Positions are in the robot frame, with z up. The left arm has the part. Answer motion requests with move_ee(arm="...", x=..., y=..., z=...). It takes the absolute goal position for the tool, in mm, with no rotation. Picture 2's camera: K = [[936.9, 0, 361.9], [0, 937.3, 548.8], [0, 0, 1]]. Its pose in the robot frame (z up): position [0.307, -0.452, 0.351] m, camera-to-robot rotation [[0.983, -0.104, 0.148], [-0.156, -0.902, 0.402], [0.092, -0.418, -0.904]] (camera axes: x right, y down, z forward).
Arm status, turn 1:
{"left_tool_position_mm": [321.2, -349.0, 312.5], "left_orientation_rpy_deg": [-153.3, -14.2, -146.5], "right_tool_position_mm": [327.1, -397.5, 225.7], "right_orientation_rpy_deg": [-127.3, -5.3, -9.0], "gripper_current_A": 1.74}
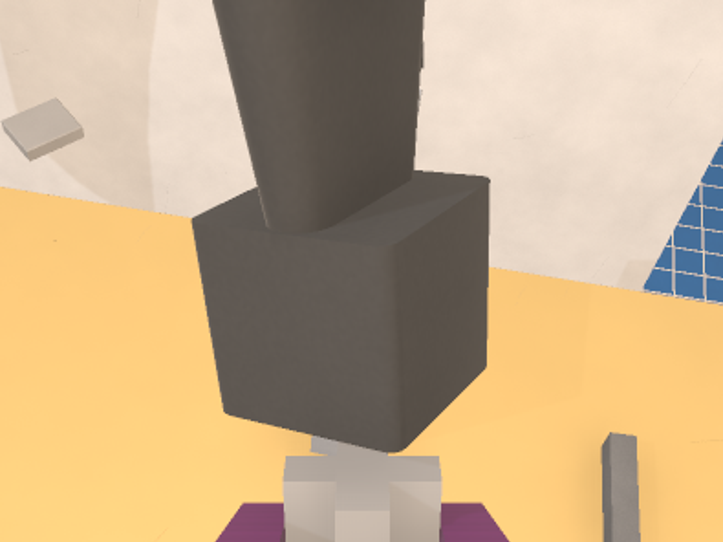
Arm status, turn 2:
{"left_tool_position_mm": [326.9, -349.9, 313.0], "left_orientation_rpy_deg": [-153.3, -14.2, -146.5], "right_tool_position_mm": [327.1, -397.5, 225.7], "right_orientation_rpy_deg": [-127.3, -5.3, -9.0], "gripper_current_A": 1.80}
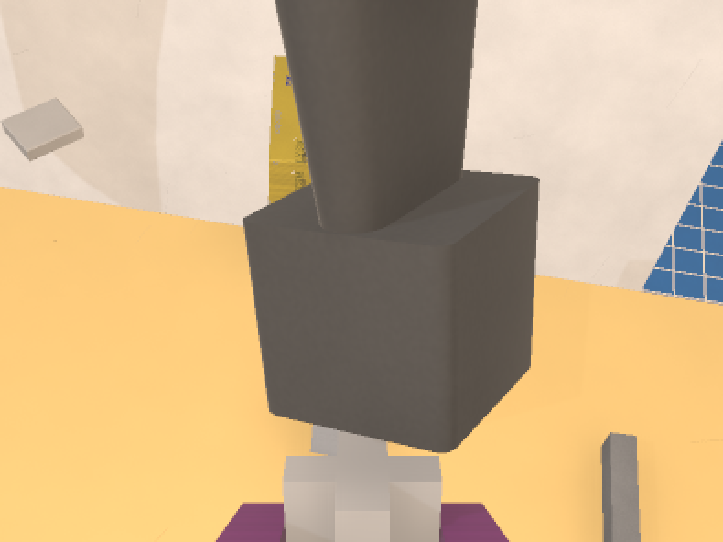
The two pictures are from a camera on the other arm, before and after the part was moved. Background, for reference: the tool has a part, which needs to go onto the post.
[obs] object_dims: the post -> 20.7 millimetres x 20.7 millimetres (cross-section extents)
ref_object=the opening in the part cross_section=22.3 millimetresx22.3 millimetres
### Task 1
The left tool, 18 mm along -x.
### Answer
move_ee(arm="left", x=308.9, y=-349.9, z=313.0)
